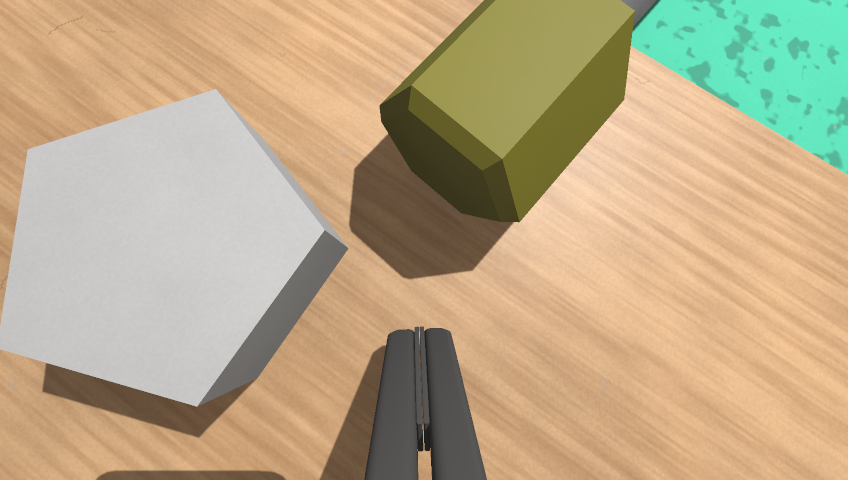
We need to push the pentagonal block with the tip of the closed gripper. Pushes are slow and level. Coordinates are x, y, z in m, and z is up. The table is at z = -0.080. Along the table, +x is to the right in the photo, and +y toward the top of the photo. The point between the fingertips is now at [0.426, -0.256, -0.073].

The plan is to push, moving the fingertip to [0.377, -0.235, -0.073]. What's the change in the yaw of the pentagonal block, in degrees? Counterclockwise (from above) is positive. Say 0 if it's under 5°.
0

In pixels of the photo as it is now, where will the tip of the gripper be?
[236, 259]

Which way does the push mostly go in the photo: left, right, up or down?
left

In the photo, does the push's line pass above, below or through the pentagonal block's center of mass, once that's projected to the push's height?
Through it

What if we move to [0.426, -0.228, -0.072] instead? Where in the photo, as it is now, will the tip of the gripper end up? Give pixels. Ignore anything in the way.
[419, 233]

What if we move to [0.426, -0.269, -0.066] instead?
[419, 402]

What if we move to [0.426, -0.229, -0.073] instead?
[419, 238]
